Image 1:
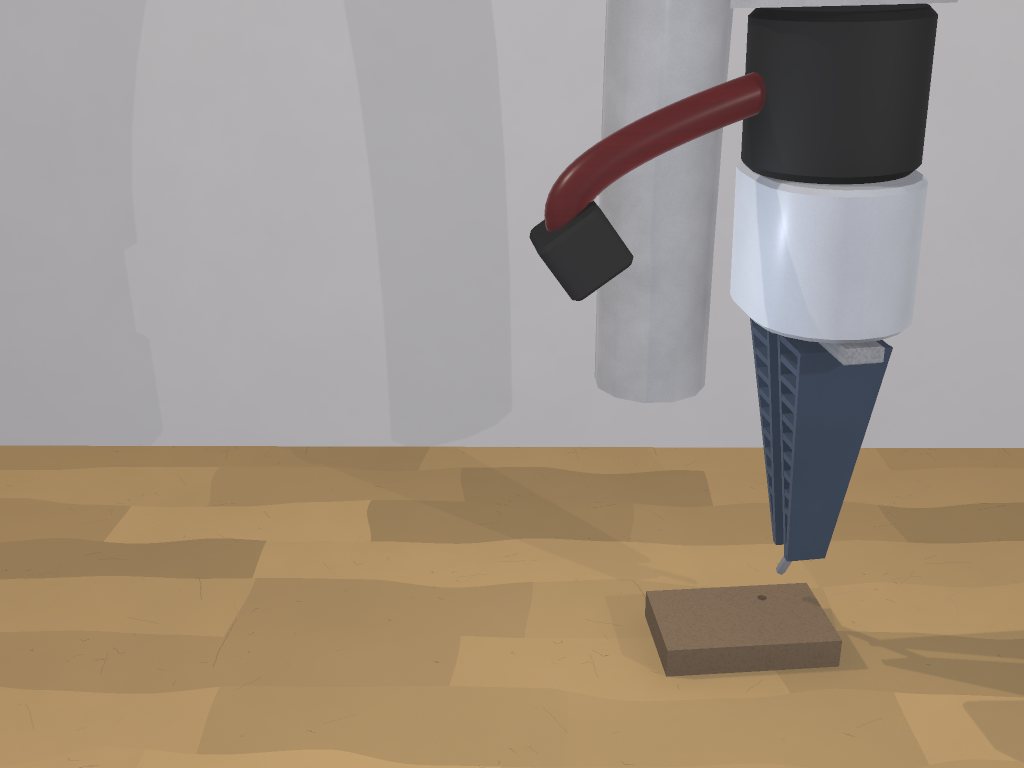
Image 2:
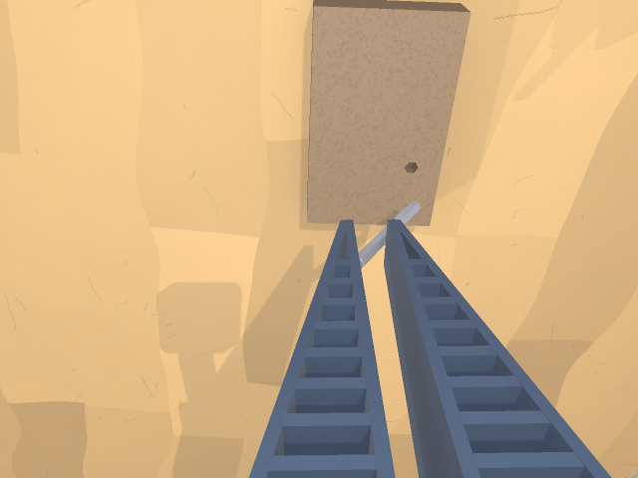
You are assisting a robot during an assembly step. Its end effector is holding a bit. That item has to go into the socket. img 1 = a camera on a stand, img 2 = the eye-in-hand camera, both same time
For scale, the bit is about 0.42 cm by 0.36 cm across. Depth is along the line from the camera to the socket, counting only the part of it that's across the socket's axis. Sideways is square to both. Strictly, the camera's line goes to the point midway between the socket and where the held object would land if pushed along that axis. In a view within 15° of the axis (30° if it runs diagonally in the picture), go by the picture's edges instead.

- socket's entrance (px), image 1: [762, 597]
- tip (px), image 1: [780, 570]
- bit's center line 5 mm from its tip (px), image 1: [783, 565]
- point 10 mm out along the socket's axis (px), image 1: [763, 577]
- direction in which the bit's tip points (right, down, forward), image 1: [-0.06, 0.55, 0.83]
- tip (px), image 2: [415, 205]
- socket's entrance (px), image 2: [411, 167]
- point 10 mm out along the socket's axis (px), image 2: [416, 182]
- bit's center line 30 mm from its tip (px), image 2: [369, 251]
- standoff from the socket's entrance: 12.9 mm
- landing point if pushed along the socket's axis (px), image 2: [409, 186]
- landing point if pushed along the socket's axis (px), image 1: [777, 596]
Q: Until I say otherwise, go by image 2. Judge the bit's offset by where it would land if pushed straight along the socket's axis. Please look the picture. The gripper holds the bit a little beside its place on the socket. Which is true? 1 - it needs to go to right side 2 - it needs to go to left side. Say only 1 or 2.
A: 1
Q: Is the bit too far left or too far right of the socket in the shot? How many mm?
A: Left, 2.7 mm
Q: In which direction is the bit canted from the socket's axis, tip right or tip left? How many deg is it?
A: right, 32°
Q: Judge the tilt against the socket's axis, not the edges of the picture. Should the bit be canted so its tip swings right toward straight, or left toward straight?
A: Left
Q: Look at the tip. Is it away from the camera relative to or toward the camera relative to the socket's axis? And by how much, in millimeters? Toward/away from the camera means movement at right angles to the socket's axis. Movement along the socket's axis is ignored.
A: away, 6.5 mm
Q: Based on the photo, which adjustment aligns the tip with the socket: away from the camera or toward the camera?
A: toward
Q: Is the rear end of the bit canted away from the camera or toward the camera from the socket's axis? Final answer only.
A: toward
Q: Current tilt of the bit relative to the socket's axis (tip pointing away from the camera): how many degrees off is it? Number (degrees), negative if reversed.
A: 15
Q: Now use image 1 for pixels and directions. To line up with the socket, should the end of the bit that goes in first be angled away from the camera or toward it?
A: toward
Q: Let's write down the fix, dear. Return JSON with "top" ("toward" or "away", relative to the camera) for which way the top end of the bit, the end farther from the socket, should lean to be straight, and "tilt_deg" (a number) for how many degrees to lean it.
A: {"top": "away", "tilt_deg": 33}
